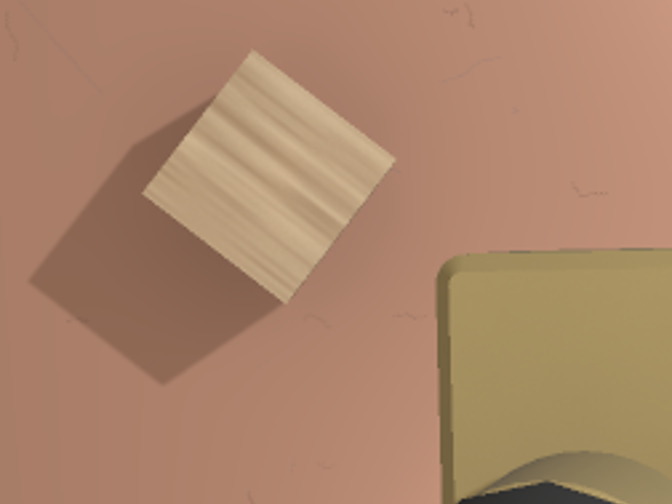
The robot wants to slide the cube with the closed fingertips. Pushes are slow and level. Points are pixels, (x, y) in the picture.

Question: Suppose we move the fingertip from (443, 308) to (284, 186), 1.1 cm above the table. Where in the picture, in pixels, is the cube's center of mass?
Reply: (273, 179)

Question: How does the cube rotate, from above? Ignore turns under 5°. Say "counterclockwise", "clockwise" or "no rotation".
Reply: no rotation
